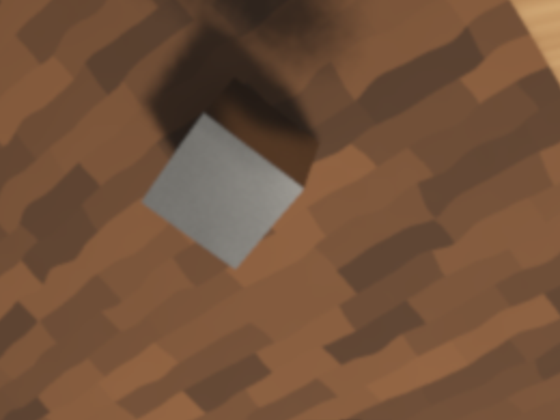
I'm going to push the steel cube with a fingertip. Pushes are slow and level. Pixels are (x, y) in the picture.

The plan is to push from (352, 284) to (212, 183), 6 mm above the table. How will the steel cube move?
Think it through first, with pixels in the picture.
In the picture, it goes mostly left.
The center of mass is at (233, 170). Projected to the push's height, it's at (240, 158).
The push's line passes below the center of mass.
Pushing left, below the center of mass, turns it clockwise.
Answer: It slides, and turns clockwise by about 50° (seen from above).
